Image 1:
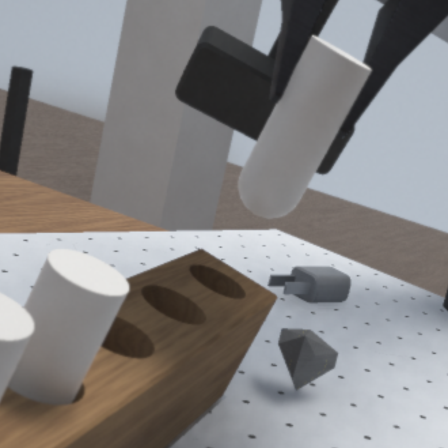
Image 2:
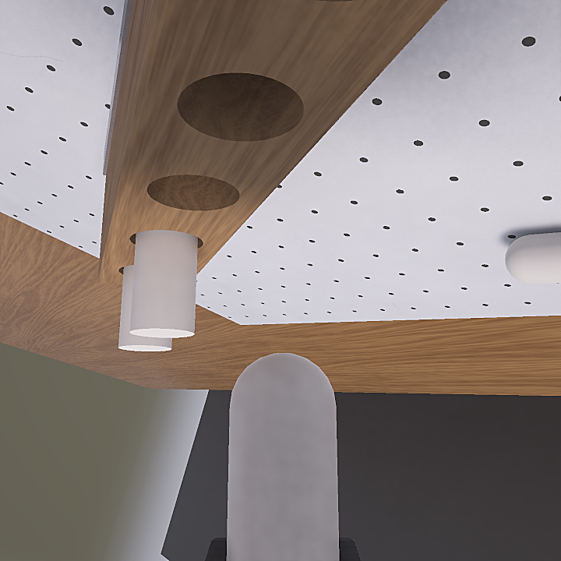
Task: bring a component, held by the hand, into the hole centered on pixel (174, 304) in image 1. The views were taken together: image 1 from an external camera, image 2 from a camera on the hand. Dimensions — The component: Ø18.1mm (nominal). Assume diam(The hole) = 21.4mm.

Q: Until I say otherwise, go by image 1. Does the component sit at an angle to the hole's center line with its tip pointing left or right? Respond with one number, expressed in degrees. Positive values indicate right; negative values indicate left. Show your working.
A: Tip at [256, 213]
30 mm back along its center line: [306, 118]
If it were straight, that would be at [306, 118]
The difference has a component of 0.0 px left
At about 3.71 px/mm, that's 0.0 / 3.71 = 0.0 mm
Its back end leans asin(0.0 / 30) = 0° that way
Final answer: 0
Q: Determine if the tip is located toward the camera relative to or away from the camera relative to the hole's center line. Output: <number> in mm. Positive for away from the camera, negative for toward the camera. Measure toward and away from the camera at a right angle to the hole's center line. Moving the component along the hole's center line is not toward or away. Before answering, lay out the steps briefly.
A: Image 1: tip at [256, 213], hole at [174, 304]
Image 2: tip at [282, 354], hole at [241, 110]
Let g be the gap along the axis, d the offset away from image 1's camera, and s the offset to the right in image 1
s ≈ 8.5 mm
In image 1 it looks 33.3 mm out along the axis: 0.93 g + 0.37 d - 0.01 s = 33.3
In image 2 it looks 39.9 mm out along the axis: 0.86 g - 0.51 d + 0.02 s = 39.9
Solving: g = 40.0 mm, d = -10.4 mm
Final answer: -10.4
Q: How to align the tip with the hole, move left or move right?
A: left
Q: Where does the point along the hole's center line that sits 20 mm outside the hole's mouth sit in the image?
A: [203, 248]
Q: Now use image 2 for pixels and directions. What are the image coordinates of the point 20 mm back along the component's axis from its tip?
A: [282, 474]
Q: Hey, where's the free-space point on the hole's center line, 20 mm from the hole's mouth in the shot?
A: [239, 222]
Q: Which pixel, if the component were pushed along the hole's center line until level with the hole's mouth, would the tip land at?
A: [282, 143]
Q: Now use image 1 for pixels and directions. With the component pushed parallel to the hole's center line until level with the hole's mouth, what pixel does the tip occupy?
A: [193, 329]
